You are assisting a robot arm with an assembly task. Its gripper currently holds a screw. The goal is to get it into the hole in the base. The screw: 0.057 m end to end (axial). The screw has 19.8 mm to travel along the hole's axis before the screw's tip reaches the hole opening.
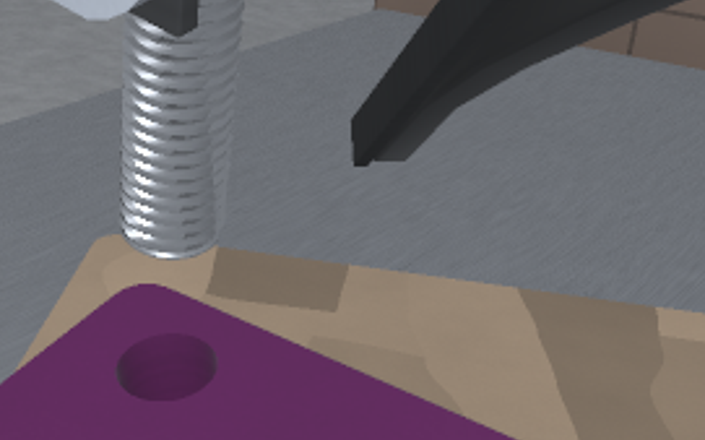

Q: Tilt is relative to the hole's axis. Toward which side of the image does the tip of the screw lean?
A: Left

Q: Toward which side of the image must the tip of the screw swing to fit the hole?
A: Right

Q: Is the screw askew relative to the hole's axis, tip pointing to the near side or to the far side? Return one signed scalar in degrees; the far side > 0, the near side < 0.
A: 8
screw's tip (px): (170, 226)
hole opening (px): (166, 366)
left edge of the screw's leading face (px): (118, 228)
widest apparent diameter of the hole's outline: 102 px
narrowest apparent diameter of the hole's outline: 67 px
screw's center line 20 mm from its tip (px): (179, 80)
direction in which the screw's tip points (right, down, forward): [0.02, 0.76, 0.65]
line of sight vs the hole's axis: 49°
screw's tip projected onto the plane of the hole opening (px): (190, 361)
